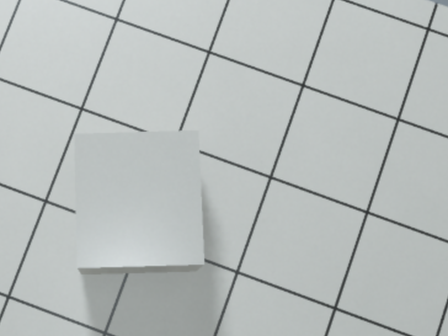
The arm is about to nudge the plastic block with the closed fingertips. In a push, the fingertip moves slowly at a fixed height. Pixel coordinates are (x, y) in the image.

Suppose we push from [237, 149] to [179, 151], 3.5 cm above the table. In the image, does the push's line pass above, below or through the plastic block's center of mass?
Above it

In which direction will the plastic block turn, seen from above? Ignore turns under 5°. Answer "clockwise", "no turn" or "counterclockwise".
counterclockwise
